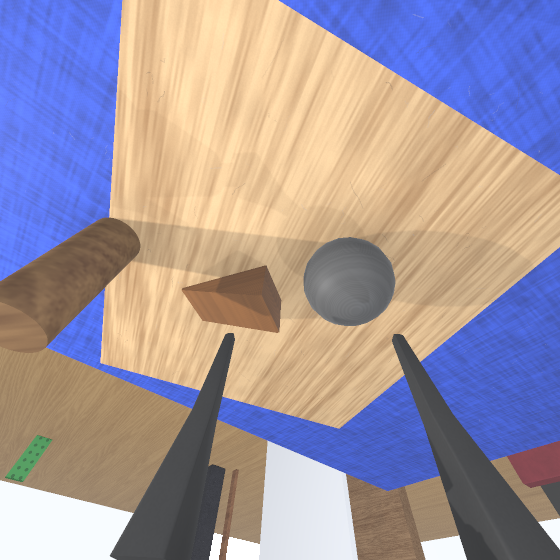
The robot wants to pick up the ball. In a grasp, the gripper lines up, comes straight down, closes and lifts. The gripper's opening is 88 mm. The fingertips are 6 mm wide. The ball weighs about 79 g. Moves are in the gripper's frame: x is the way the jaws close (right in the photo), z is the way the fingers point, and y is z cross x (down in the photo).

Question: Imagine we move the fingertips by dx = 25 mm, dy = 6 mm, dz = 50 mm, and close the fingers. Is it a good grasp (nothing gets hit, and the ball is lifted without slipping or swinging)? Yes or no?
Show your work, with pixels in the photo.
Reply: Open fingertips: [281, 291] and [404, 290]
Their height above the table: 35 mm
Way in: clear.
The fingers overlap it by 28 mm from their tips.
Width at the pads: 61 mm
Once gripped, the pads press on it about 15° from head-on.
Weight: about 79 g
Center of mass: [347, 281], 6 mm horizontally from the middle of where it's gripped
The pads can hold that.
Answer: Yes

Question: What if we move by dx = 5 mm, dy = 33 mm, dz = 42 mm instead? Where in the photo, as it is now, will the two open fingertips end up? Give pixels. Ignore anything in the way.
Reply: [256, 325] and [372, 325]

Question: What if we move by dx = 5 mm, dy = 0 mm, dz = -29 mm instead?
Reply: [233, 382] and [424, 385]

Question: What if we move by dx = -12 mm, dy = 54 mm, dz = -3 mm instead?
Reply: [226, 395] and [357, 397]

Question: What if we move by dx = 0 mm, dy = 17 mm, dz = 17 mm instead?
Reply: [242, 335] and [378, 336]

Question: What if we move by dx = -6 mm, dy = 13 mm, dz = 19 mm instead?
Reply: [232, 328] and [368, 328]

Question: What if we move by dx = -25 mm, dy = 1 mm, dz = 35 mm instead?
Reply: [207, 298] and [337, 298]

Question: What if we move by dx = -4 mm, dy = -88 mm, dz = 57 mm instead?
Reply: [225, 149] and [386, 144]

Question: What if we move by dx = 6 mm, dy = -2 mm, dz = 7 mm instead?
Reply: [246, 325] and [401, 325]
